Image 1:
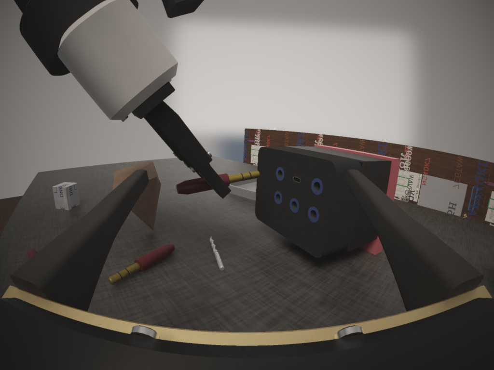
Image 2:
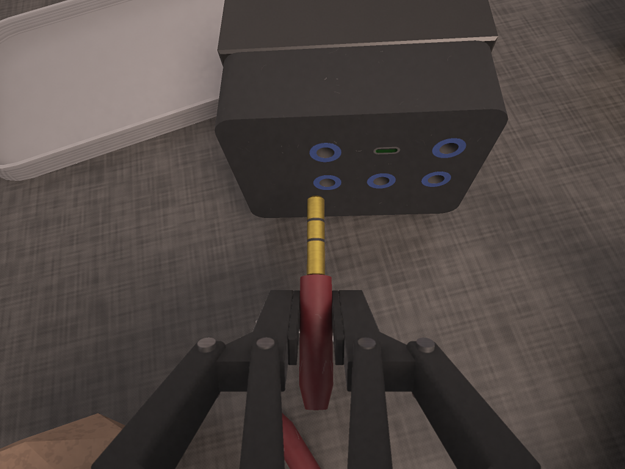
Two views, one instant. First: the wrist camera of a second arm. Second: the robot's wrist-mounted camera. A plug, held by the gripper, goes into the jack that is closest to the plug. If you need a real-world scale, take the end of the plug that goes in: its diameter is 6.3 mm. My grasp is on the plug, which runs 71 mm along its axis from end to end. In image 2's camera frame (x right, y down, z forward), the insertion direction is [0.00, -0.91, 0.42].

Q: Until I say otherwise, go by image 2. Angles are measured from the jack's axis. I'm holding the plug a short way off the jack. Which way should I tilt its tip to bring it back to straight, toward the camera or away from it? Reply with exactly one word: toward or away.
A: away
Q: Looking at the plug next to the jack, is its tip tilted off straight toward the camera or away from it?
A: Its tip is tilted off toward the camera.
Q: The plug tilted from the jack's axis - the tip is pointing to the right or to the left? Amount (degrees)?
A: 0°
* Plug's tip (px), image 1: (258, 174)
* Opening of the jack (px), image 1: (280, 173)
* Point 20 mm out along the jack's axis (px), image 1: (261, 175)
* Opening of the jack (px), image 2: (325, 152)
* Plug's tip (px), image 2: (315, 197)
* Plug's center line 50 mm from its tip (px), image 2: (316, 337)
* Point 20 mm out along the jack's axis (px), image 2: (325, 197)
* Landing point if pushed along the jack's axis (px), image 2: (315, 152)
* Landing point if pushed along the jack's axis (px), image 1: (277, 172)
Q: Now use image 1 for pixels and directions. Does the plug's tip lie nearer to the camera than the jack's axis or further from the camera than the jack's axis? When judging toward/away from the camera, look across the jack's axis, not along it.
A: Further
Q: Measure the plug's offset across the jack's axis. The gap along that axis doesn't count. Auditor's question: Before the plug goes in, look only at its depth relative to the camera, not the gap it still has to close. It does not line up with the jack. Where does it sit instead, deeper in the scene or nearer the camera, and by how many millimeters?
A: Deeper in the scene, 3.6 mm
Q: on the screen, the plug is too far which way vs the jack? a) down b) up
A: b
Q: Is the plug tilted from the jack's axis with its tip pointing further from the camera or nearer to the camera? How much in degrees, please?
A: Nearer, 2°
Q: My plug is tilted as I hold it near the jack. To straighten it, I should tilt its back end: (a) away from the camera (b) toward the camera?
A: b
